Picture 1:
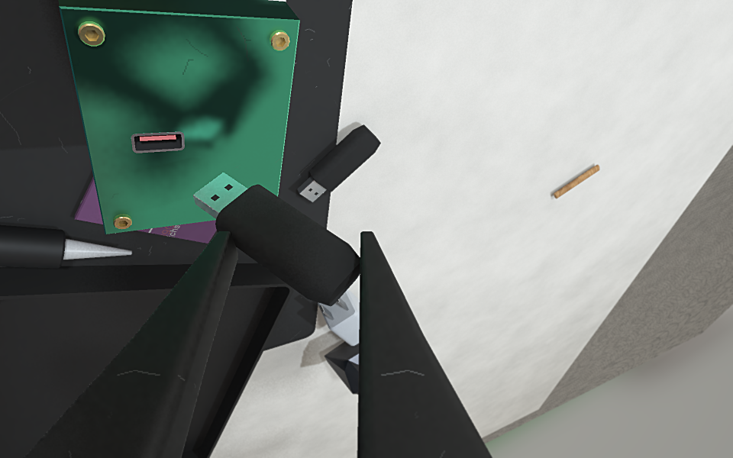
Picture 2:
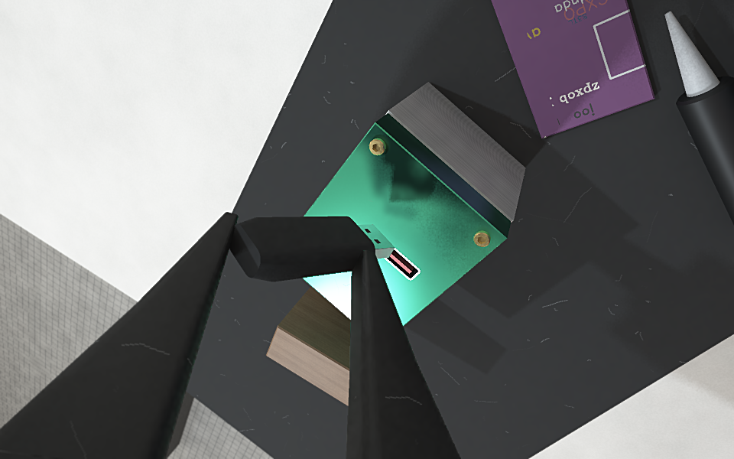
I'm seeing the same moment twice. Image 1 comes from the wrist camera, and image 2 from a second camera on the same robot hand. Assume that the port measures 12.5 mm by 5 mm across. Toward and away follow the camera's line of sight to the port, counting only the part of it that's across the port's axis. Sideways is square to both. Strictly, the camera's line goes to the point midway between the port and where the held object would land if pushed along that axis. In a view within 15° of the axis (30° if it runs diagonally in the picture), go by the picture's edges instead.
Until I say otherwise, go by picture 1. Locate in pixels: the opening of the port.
[158, 142]
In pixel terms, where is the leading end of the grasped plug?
[209, 187]
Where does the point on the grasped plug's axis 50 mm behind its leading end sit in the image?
[342, 280]
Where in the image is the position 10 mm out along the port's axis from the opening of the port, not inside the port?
[164, 163]
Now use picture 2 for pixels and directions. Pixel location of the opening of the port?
[401, 263]
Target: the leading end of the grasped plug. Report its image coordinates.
[381, 240]
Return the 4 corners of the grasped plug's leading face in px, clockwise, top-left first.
[373, 223], [395, 247], [389, 257], [367, 234]
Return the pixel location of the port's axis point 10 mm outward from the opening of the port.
[392, 277]
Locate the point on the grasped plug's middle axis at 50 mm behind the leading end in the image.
[249, 250]
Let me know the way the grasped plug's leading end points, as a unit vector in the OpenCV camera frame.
[0.68, -0.03, 0.73]
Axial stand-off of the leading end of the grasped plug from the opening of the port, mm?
11 mm
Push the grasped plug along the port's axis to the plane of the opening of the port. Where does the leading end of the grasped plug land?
[391, 225]
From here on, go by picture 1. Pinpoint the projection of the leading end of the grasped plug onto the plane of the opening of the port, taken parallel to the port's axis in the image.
[201, 164]
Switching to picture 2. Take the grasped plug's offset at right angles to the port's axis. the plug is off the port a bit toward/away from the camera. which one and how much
toward, 11 mm
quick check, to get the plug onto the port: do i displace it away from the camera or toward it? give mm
away from the camera, 11 mm
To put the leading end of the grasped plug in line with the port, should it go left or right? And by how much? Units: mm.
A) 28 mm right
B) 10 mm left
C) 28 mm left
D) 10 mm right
D
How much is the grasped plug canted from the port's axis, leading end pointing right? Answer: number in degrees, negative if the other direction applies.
30
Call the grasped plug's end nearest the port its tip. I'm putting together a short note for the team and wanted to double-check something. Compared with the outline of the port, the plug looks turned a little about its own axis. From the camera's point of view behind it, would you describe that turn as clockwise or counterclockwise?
Counterclockwise
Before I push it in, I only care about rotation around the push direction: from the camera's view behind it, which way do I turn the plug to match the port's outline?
Clockwise
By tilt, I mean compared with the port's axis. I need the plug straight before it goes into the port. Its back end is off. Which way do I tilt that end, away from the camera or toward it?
Away from the camera.
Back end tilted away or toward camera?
toward
